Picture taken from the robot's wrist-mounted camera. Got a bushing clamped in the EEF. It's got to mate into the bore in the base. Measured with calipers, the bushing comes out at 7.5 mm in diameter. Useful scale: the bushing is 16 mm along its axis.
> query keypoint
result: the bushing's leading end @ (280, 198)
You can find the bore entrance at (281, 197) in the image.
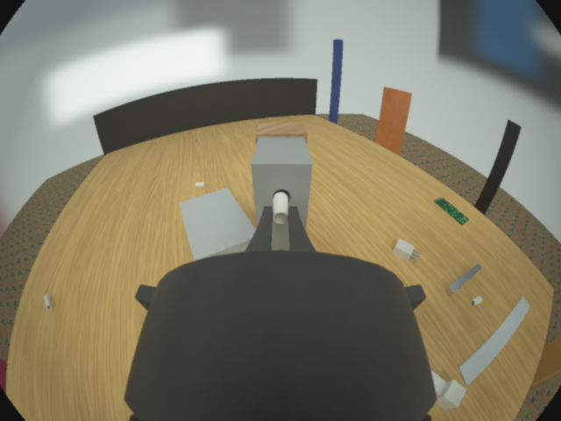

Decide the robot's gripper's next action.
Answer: It's lined up and straight, so guide it straight in.

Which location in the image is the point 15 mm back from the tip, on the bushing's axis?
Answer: (280, 217)

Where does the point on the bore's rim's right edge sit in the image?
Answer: (290, 197)

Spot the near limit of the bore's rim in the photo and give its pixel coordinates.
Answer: (281, 189)

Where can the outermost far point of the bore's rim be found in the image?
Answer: (281, 204)

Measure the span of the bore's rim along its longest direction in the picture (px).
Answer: 18 px

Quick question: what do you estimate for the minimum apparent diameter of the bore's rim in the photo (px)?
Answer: 15 px

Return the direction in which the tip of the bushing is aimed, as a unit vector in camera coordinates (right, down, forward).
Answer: [0.00, -0.62, 0.79]

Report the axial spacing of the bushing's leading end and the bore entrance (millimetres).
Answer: 1.1 mm

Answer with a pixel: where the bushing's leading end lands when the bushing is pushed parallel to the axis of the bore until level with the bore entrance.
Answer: (280, 197)

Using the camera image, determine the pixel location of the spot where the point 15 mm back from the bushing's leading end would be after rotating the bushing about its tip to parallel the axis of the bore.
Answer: (280, 217)
